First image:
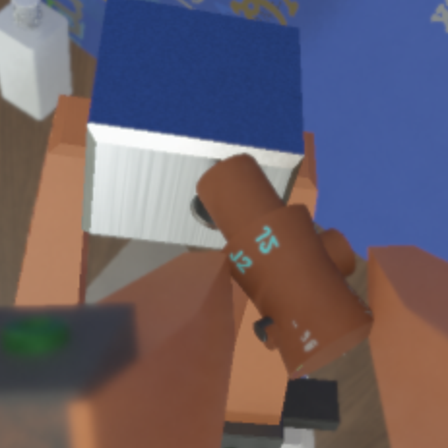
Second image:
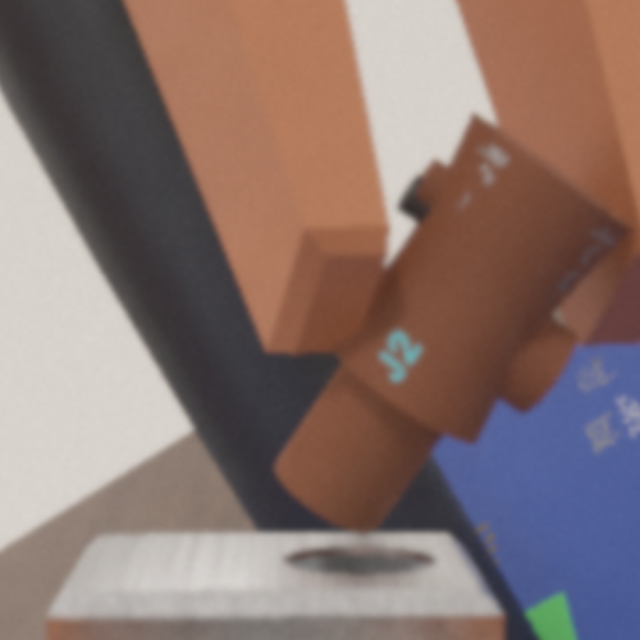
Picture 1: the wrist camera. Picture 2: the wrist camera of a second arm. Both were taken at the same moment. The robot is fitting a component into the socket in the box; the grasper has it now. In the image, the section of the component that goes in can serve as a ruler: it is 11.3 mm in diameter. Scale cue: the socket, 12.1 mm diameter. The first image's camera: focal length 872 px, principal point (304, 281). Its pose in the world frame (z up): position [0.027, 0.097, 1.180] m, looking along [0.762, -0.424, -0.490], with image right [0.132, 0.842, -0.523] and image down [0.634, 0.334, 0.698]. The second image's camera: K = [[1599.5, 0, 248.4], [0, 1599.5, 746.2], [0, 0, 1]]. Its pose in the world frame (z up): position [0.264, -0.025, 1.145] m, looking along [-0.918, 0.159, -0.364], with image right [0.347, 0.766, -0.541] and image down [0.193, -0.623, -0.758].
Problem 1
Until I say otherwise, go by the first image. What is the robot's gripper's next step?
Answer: Tilt the component's rear end 31 degrees to the left and 16 degrees nearer to the camera, pivoting on its tip. Move the component 1 mm to the right and 13 mm further from the camera. Then slide it straight in.
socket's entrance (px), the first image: (227, 209)
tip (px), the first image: (224, 173)
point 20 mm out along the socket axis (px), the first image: (225, 301)
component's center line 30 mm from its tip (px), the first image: (319, 323)
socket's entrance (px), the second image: (359, 559)
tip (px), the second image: (323, 499)
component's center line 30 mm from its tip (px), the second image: (518, 220)
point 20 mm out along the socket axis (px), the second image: (362, 321)
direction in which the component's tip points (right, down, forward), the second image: [-0.54, 0.74, 0.40]
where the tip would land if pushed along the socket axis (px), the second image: (323, 533)
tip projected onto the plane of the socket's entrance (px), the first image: (224, 158)
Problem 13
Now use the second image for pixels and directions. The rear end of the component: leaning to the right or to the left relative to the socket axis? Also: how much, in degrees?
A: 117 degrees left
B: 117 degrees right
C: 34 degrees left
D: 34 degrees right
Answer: D
